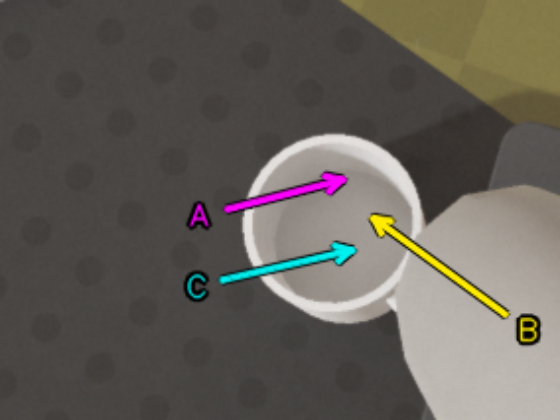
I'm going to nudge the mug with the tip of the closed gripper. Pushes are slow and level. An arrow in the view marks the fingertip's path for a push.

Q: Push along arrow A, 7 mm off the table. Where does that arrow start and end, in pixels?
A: From (227, 209) to (342, 179)

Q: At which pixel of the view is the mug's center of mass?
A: (351, 244)

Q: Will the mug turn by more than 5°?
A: Yes
